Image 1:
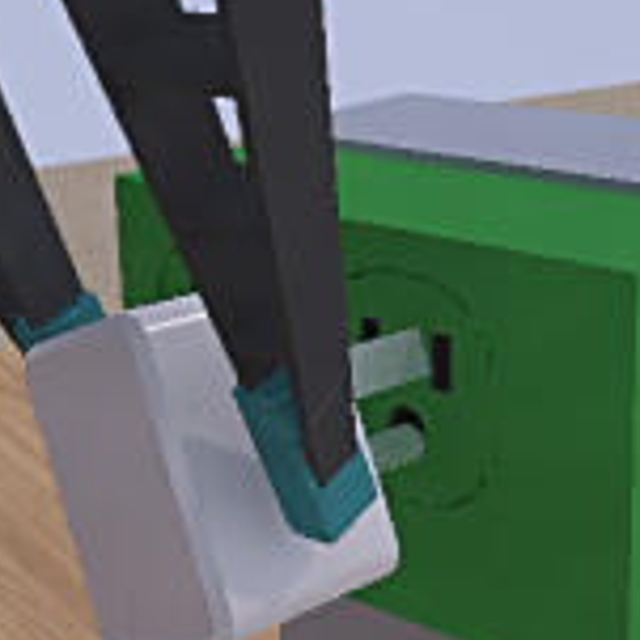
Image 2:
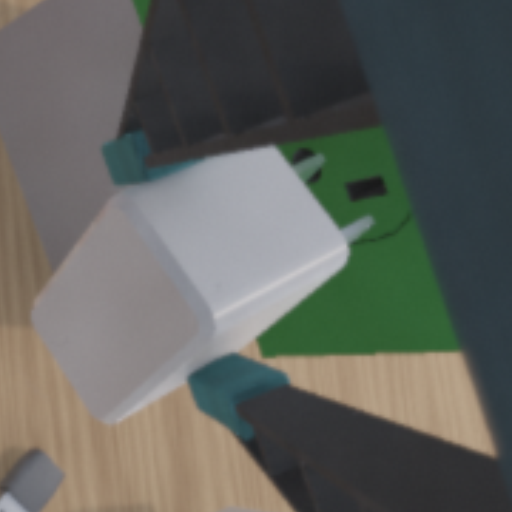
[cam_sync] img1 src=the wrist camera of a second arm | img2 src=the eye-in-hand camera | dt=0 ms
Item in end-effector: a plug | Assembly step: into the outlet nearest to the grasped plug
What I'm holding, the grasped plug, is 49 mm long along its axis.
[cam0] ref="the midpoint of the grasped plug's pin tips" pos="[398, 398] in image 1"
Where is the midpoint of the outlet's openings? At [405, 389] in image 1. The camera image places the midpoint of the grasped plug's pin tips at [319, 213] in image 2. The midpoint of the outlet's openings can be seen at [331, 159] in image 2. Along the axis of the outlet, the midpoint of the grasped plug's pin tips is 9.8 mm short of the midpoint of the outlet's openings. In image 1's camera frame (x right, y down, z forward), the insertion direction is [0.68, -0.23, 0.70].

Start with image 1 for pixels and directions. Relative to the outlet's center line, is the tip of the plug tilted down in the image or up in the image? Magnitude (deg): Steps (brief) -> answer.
Tip at [398, 398]
30 mm back along its center line: [235, 454]
If it were straight, that would be at [235, 466]
The difference has a component of 11.6 px up in the image
At about 8.45 px/mm, that's 11.6 / 8.45 = 1.4 mm
Its back end leans asin(1.4 / 30) = 3° that way, so its tip points down in the image
=> Down, 3 deg
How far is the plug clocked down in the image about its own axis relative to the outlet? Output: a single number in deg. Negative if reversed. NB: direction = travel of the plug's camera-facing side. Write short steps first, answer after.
Across its tip, its midline runs from [380, 338] to [417, 458]
Matched to the outlet, that would run from [399, 338] to [397, 457]
So it's rolled about 24° up in the image
=> -24
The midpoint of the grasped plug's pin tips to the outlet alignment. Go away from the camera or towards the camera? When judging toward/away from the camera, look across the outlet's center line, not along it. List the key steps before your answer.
Image 1: tip at [398, 398], outlet at [405, 389]
Image 2: tip at [319, 213], outlet at [331, 159]
Let g be the gap along the axis, d the offset away from image 1's camera, and s the offset downward in image 1
s ≈ 0.8 mm
In image 1 it looks 1.3 mm out along the axis: 0.69 g + 0.72 d = 1.3
In image 2 it looks 7.5 mm across the axis (down is positive): -0.93 d + 0.37 s = 7.5
Solving: g = 10.0 mm, d = -7.7 mm
=> Away
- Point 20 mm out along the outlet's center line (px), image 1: [306, 430]
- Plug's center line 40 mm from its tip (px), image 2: [148, 300]
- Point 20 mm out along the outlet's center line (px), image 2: [250, 196]
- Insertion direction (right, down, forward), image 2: [0.82, -0.36, 0.45]
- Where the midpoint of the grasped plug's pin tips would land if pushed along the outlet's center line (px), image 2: [357, 195]
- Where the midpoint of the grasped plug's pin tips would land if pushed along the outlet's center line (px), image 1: [445, 378]
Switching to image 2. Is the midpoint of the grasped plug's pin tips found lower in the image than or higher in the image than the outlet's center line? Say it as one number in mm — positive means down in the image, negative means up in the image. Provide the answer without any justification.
7.5
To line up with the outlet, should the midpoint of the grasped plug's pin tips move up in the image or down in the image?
Up
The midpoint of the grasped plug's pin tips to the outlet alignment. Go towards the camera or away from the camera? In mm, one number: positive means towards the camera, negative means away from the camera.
-1.8
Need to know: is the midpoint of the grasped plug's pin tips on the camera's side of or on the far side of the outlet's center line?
Camera's side
